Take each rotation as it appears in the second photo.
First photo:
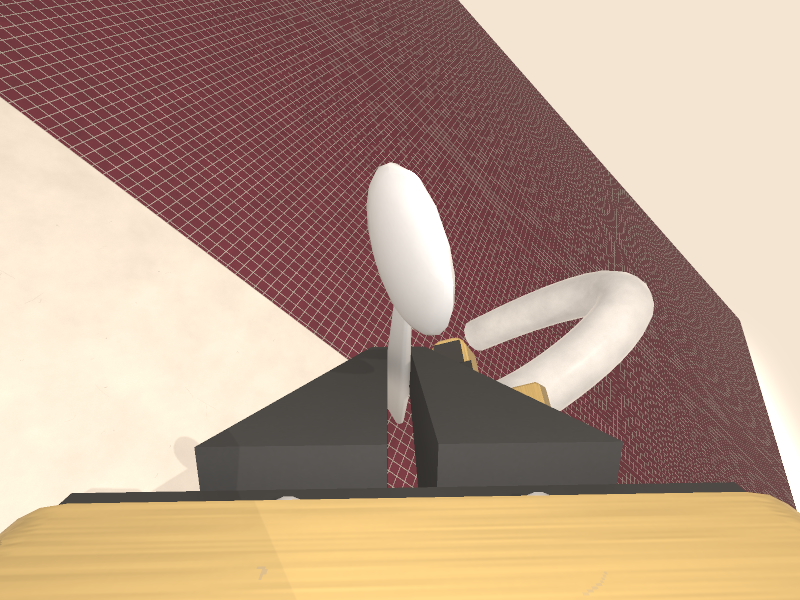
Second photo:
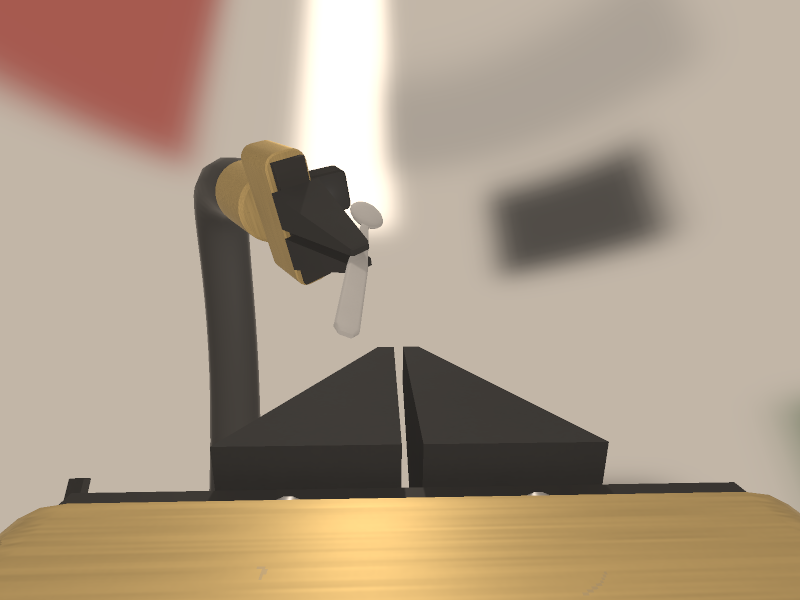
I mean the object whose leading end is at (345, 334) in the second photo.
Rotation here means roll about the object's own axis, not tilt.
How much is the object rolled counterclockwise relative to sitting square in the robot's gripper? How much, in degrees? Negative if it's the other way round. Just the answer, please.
-31
